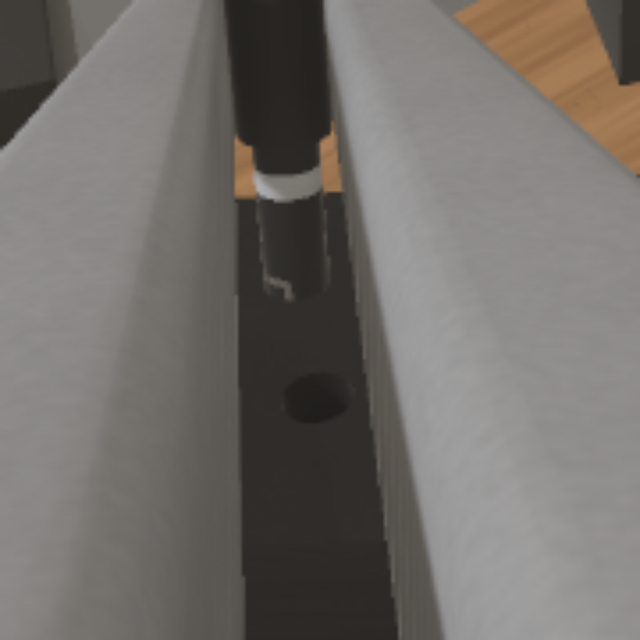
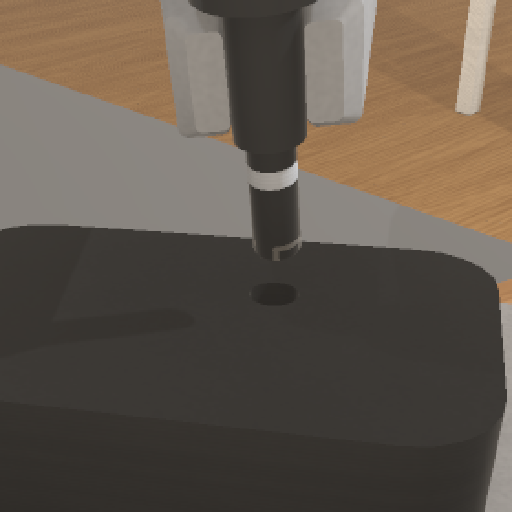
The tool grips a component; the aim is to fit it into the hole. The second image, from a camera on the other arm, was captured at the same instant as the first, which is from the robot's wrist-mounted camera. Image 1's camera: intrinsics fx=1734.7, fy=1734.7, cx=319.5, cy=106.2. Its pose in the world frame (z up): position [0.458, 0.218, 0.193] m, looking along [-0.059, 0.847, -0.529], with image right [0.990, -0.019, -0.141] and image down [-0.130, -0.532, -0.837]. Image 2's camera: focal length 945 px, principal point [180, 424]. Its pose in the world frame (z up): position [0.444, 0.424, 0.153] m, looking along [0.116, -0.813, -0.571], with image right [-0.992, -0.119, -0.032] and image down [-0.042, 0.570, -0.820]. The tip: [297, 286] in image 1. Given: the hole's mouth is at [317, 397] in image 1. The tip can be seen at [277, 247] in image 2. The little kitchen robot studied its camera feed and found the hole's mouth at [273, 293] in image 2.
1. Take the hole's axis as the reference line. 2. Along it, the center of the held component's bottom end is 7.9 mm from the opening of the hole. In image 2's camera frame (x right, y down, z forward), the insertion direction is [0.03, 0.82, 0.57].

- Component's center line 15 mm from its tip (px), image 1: [282, 110]
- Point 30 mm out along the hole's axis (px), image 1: [256, 77]
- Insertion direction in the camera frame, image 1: [0.14, 0.84, 0.53]
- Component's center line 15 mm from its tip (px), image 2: [269, 120]
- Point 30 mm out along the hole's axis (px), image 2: [281, 25]
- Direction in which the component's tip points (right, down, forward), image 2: [0.13, 0.71, 0.70]
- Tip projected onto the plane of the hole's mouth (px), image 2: [275, 311]
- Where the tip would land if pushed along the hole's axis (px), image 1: [311, 361]
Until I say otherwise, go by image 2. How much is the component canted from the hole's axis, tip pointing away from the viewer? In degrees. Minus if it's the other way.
+10.2
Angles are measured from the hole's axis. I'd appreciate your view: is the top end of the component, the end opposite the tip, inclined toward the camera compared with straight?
Yes
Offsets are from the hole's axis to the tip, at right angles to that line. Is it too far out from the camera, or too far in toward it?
Too far in toward the camera, 4.4 mm.
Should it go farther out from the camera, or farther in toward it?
Farther out from the camera, 4.4 mm.
